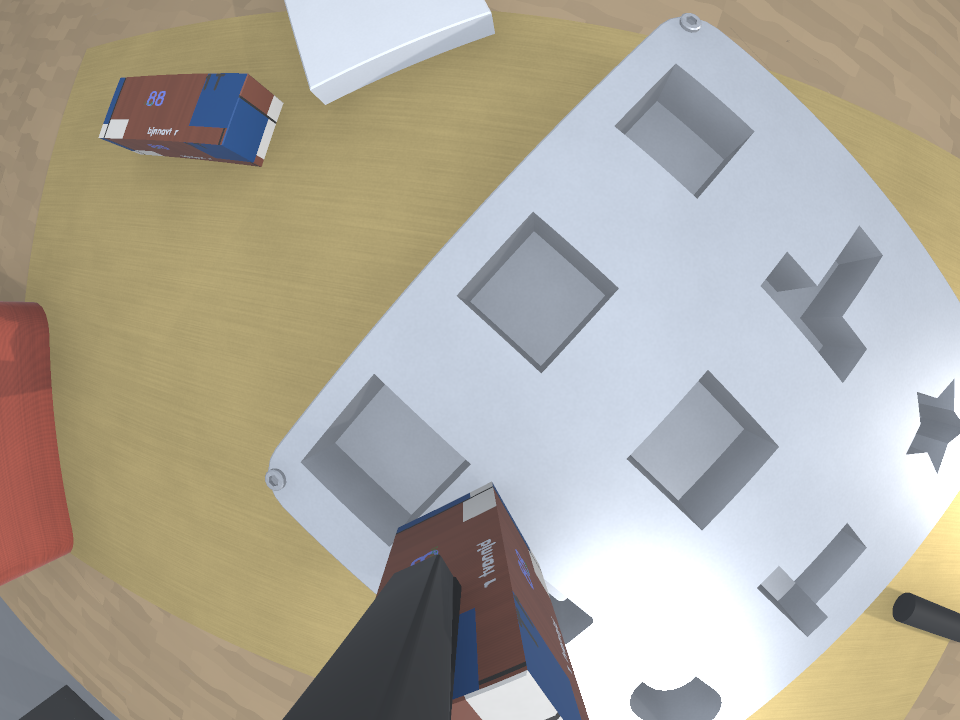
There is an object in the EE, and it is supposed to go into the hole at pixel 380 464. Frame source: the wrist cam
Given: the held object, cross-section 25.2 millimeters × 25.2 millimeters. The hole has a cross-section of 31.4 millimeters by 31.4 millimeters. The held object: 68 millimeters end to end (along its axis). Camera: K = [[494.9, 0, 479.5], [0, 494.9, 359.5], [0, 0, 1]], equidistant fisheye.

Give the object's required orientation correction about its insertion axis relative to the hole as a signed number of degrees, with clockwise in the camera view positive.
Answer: -20°
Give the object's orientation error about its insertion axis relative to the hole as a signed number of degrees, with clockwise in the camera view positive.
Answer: 20°
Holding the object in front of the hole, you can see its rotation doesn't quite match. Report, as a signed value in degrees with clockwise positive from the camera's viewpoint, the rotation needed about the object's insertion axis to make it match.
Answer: -20 degrees
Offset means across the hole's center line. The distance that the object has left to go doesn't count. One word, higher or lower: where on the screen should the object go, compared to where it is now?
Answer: higher
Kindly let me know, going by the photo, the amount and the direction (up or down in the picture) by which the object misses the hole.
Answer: Down, 19.3 mm
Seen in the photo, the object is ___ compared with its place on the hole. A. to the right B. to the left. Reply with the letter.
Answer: A
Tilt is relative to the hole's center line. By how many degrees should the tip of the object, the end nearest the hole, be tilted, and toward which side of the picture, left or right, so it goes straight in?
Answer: 9° to the right
